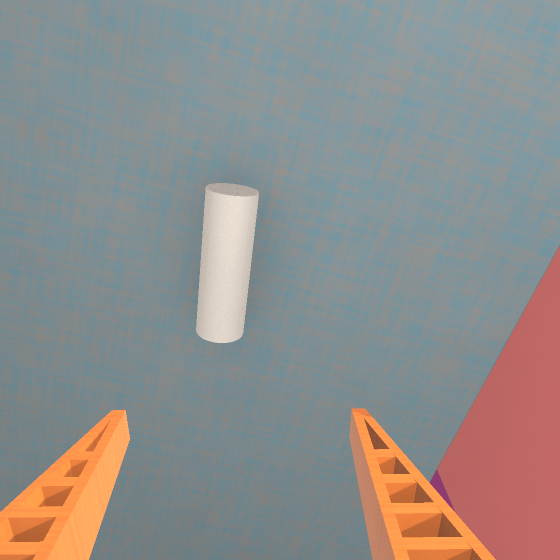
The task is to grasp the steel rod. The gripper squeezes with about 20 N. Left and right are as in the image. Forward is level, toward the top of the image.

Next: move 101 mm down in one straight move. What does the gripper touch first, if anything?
Nothing

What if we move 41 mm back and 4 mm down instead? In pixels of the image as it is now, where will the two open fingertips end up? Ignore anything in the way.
(146, 509) and (341, 507)

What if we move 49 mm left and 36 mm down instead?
(23, 360) and (205, 359)

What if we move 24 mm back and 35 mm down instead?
(161, 413) and (333, 411)

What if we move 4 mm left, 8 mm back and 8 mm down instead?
(126, 429) and (333, 427)
